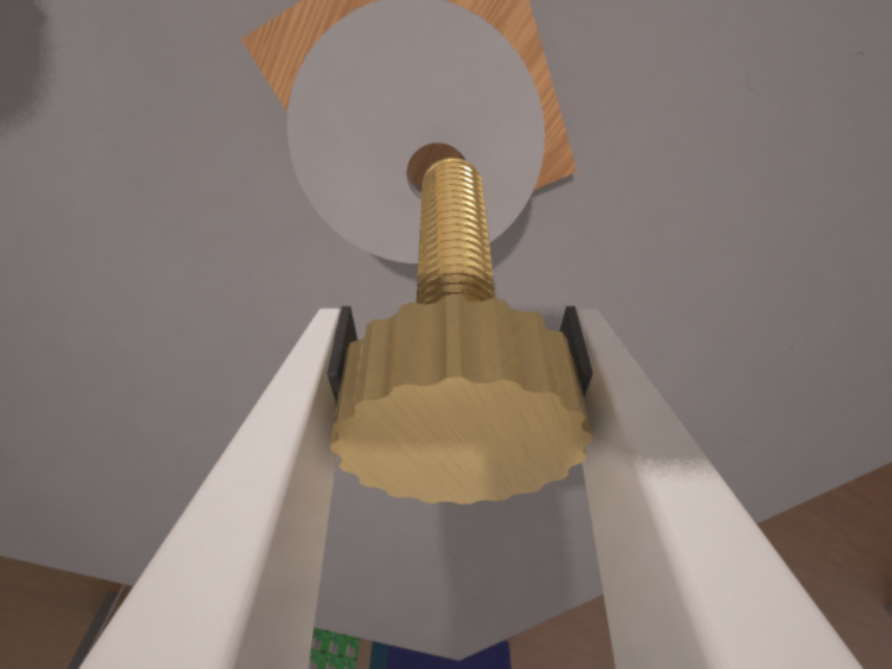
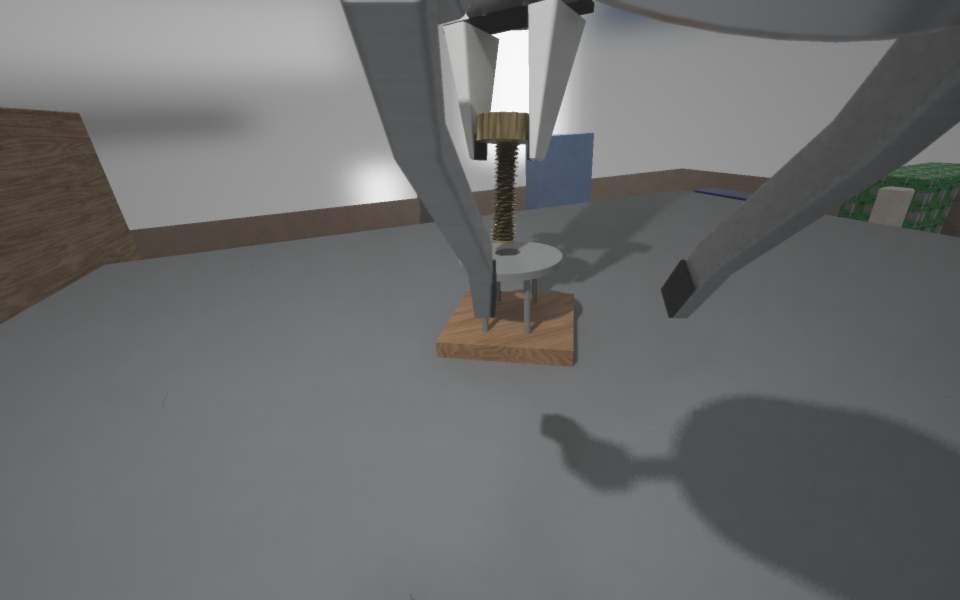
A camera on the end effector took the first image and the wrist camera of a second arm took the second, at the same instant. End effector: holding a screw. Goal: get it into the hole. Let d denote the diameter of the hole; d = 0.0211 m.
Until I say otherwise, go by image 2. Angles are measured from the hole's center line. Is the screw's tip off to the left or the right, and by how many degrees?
The left, 4.6°
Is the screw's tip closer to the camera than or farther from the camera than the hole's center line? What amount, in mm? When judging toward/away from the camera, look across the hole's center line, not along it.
farther, 2.8 mm
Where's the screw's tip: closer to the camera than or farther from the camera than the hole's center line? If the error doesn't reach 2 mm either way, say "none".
farther
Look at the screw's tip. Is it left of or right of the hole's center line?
left
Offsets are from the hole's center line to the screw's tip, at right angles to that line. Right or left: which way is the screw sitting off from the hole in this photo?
left
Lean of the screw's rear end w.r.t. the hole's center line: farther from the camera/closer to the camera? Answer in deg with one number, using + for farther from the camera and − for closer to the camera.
7.6
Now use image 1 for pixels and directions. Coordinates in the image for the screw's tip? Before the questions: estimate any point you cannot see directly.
x=452, y=185
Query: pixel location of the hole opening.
x=437, y=175
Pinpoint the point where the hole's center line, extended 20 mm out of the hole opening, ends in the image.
x=436, y=199
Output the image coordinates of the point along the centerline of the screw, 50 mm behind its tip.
x=455, y=292
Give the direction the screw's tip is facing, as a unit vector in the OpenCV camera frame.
[-0.01, -0.75, 0.67]
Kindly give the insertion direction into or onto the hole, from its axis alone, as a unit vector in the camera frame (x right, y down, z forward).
[0.00, -0.63, 0.77]
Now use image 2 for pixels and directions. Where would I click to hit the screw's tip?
x=502, y=241
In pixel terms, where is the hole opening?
x=507, y=252
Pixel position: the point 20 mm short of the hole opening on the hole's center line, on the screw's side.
x=507, y=228
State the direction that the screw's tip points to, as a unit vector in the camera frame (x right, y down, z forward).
[-0.03, 0.96, 0.29]
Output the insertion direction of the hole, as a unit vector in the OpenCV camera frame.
[0.06, 0.91, 0.41]
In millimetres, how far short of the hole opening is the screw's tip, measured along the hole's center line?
8.6 mm
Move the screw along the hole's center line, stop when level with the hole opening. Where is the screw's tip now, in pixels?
x=503, y=251
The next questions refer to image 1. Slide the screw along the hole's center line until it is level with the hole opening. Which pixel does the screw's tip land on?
x=452, y=175
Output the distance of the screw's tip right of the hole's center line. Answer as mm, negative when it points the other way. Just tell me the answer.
4.7
